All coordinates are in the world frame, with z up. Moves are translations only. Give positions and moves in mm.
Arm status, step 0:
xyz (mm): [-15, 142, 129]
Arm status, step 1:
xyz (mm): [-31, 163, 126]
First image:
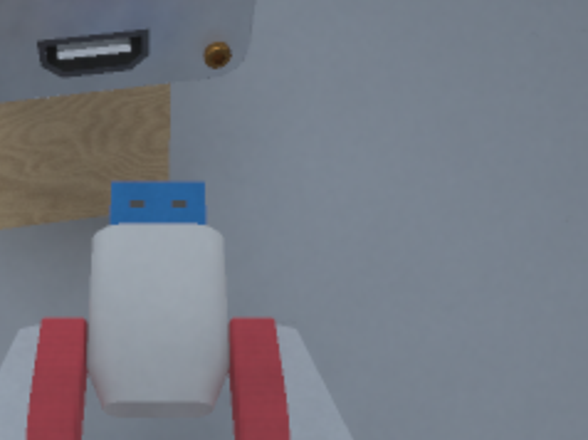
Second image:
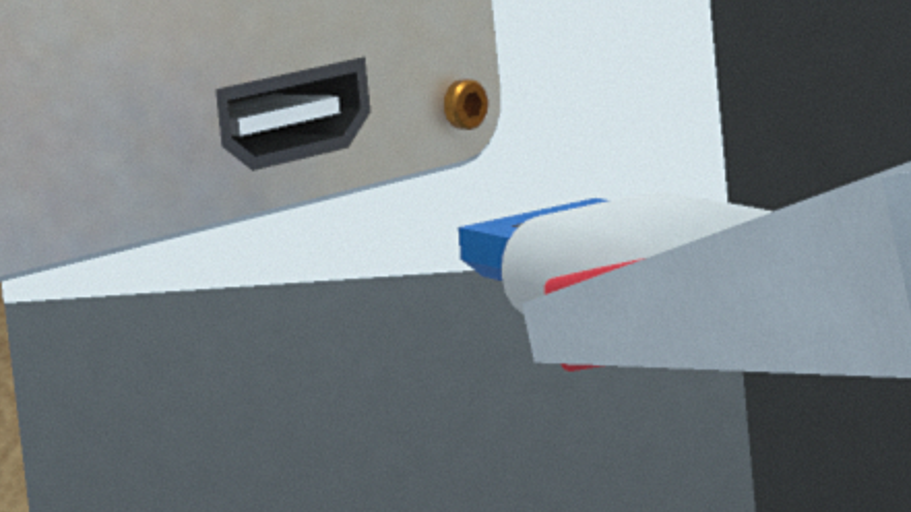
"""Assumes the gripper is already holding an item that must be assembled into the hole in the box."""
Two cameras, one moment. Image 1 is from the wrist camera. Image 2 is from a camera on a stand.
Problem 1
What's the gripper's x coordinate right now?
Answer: -31 mm

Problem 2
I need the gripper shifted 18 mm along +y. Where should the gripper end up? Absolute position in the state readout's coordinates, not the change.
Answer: [-31, 181, 126]

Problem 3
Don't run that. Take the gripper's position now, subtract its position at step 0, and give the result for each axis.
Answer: [-16, 21, -3]
